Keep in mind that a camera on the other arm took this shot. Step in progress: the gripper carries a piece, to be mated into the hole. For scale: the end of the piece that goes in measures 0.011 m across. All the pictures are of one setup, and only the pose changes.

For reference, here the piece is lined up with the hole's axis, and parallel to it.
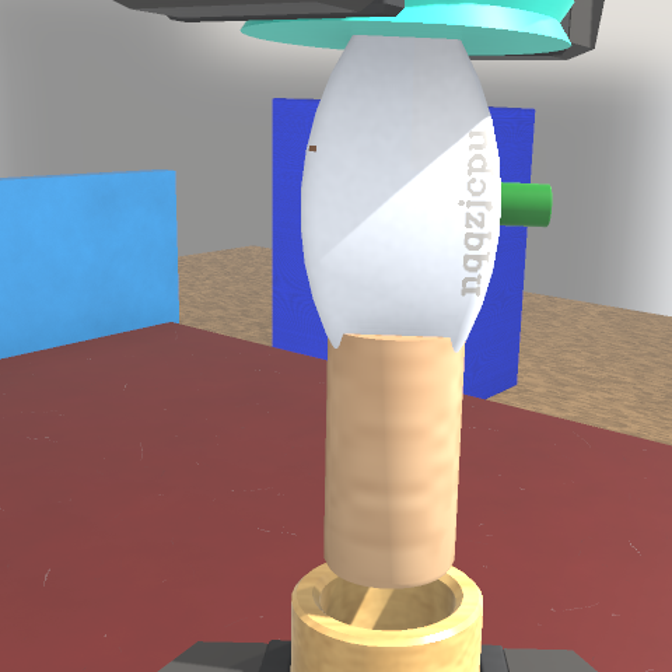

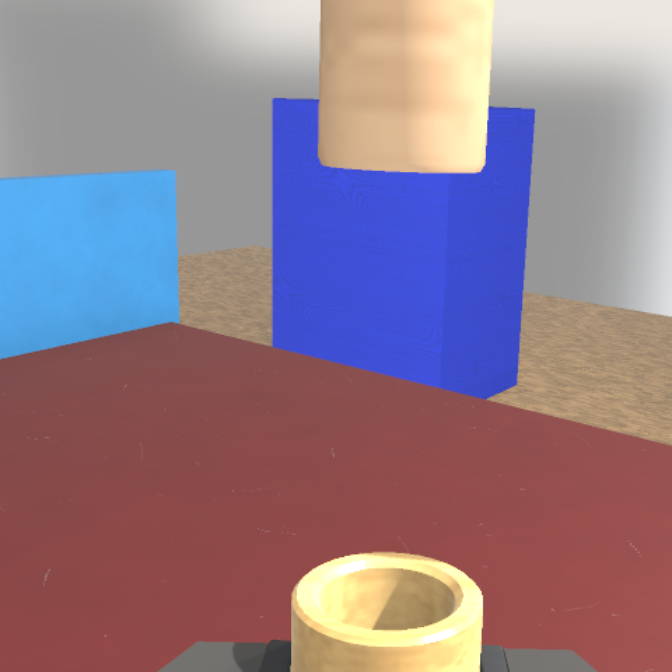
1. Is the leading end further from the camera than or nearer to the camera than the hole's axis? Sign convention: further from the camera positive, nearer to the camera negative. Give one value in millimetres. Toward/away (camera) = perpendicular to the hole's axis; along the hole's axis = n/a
-10.7

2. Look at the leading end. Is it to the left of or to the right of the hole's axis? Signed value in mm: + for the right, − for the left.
-0.1

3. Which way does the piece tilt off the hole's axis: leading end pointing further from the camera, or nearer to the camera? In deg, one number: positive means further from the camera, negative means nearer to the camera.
0

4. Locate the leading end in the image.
[401, 167]

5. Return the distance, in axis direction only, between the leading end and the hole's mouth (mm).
35.9 mm

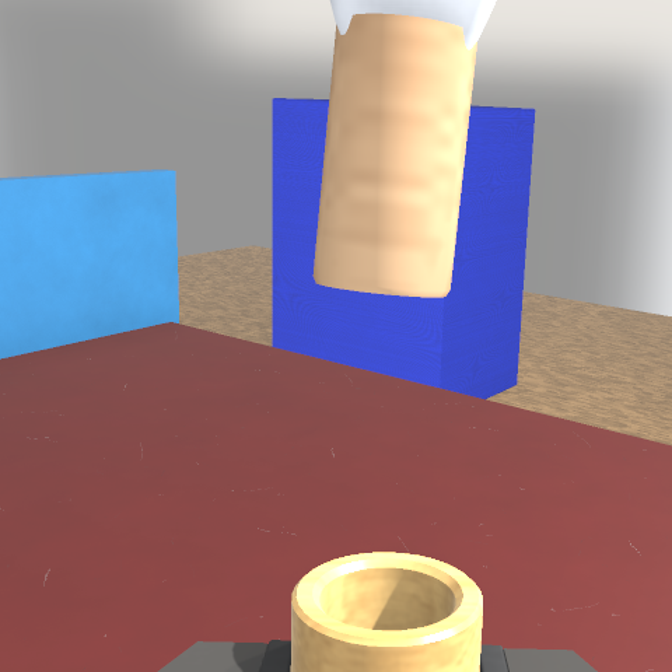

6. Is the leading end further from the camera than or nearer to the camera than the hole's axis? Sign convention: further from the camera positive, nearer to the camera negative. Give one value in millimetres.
0.8

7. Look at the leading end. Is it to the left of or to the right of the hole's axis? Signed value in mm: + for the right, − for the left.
-1.4

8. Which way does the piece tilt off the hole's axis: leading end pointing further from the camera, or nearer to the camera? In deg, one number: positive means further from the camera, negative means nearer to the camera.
-5

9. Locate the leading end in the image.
[381, 289]

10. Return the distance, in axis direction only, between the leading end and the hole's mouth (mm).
25.9 mm
